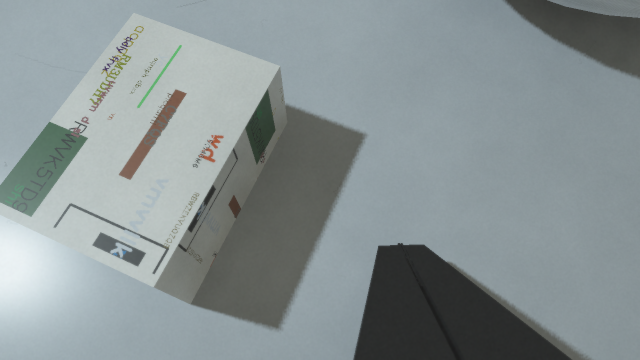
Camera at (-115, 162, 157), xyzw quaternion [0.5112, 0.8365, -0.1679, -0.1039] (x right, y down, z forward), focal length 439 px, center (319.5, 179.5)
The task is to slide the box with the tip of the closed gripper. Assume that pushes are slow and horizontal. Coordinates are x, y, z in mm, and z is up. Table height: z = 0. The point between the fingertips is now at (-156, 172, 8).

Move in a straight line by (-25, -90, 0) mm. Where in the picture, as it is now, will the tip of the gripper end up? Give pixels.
(214, 101)

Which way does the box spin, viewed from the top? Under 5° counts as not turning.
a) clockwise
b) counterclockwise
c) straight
b
